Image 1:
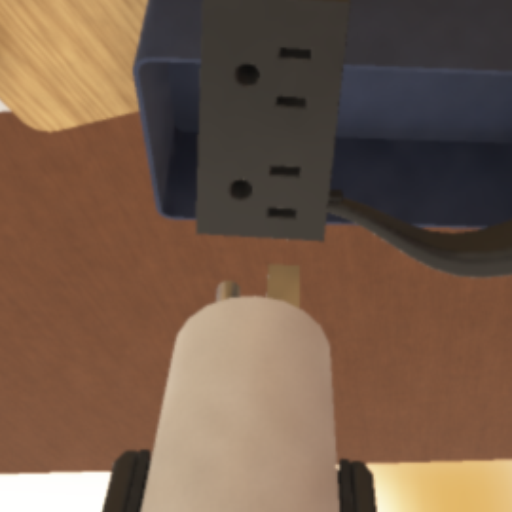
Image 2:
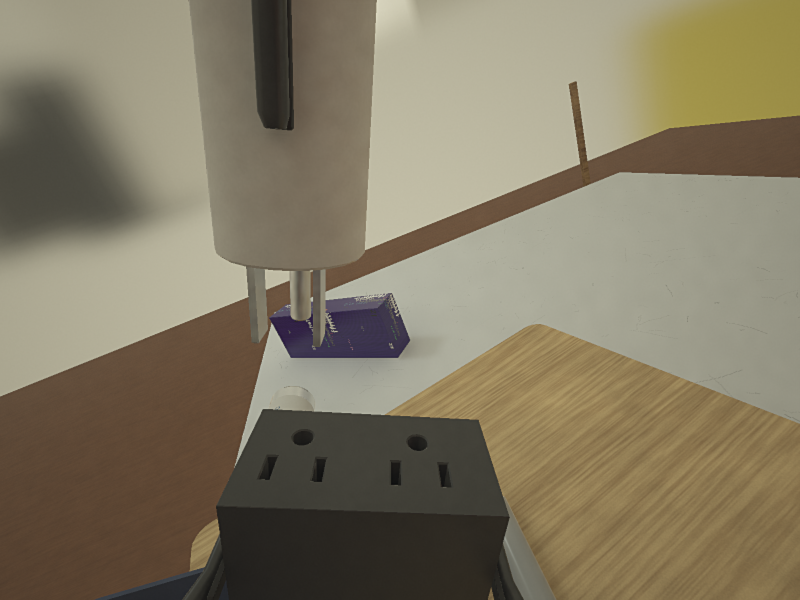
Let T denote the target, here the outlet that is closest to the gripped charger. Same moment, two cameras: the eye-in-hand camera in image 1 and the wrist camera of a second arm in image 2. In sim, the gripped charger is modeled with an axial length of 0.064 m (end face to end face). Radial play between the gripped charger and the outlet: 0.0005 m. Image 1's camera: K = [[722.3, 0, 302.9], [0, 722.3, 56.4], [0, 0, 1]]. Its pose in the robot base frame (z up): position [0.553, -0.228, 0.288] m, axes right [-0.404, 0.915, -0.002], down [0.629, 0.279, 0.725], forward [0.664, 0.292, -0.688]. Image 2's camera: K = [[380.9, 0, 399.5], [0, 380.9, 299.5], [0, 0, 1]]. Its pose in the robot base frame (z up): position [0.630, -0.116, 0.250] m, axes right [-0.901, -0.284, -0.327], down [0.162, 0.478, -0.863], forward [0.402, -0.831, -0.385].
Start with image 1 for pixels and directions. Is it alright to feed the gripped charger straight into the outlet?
Yes. It's lined up and straight, so slide it straight in.
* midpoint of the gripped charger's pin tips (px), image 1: (257,289)
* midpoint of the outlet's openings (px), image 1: (264,191)
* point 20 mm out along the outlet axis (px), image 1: (260,239)
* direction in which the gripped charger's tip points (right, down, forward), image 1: [-0.01, -0.39, 0.92]
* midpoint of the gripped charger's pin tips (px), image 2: (295,328)
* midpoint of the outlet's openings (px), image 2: (298,452)
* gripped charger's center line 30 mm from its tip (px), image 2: (292,194)
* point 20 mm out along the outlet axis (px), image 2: (296,389)
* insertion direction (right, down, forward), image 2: [-0.08, 0.92, 0.38]
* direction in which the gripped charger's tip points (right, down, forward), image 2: [-0.08, 0.92, 0.38]
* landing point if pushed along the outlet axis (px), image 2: (298,452)
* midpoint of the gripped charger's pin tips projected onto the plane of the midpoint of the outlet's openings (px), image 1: (264,191)
